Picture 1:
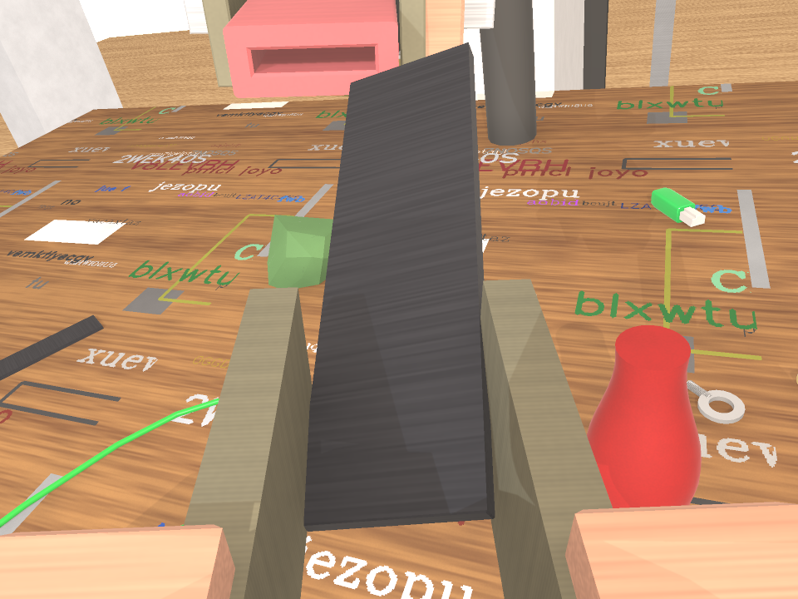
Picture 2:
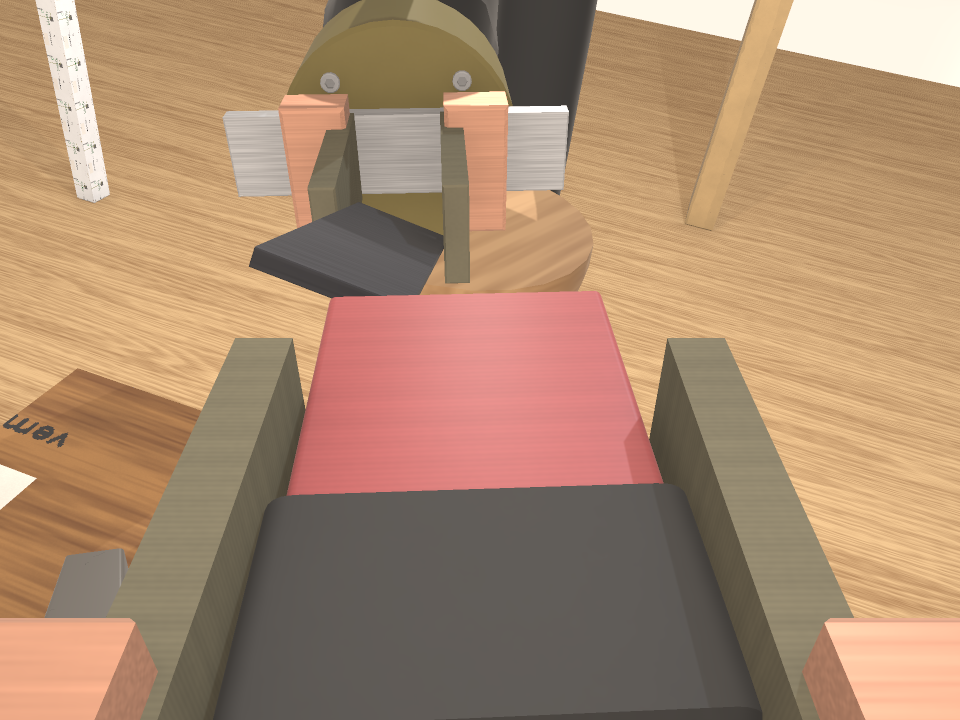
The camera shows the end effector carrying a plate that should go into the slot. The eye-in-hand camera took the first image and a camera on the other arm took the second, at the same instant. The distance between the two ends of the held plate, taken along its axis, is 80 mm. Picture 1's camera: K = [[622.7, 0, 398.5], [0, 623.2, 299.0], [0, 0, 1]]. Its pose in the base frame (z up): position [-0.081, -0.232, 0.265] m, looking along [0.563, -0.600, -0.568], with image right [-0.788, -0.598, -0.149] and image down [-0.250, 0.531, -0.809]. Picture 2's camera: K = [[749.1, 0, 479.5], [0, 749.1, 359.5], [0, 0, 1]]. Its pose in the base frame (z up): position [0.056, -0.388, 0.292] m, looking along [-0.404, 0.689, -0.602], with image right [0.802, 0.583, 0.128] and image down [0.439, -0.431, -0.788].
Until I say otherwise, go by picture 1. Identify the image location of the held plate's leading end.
[410, 69]
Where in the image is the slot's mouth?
[313, 61]
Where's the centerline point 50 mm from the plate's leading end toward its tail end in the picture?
[400, 296]
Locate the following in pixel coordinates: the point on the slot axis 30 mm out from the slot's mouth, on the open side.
[297, 113]
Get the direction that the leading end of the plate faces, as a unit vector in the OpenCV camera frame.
[0.04, -0.83, 0.55]
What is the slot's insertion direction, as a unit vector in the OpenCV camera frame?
[-0.02, -0.59, 0.81]
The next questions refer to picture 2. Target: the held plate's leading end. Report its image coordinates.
[329, 287]
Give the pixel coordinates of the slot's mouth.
[466, 339]
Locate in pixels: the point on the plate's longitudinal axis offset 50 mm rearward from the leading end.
[383, 241]
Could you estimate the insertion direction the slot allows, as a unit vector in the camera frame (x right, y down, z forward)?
[0.04, 0.59, -0.80]
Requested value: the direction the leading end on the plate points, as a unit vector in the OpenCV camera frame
[-0.03, 0.28, -0.96]
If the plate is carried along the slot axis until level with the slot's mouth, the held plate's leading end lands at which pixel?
[318, 335]
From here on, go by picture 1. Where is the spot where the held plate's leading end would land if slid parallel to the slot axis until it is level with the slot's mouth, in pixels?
[408, 51]
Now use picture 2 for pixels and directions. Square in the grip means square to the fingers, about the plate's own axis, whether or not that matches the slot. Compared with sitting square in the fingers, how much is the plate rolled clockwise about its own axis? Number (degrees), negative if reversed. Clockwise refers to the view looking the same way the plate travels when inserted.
-22
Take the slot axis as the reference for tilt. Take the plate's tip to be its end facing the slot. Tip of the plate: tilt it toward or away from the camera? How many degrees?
Away, 19°
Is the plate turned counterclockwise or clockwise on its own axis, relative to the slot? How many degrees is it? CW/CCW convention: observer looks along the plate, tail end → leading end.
Counterclockwise, 22°
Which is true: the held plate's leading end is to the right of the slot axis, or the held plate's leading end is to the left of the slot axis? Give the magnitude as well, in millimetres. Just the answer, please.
Left, 19 mm
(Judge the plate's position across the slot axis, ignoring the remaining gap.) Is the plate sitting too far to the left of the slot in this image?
Yes
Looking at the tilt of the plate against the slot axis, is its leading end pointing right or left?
Left
